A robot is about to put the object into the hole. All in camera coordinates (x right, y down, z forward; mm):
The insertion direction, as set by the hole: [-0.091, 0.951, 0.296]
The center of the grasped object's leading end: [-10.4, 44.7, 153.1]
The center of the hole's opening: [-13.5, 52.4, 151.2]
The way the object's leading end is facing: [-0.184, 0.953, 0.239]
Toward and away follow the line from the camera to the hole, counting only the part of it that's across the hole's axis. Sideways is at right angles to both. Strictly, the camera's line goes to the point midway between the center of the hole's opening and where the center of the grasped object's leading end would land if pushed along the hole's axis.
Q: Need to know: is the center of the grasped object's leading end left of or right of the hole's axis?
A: right
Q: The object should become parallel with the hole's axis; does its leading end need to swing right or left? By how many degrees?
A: right, 5°
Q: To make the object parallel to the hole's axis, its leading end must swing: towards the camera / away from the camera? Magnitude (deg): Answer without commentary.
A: away, 3°
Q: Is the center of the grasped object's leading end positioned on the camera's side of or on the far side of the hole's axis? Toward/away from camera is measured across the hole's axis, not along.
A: far side
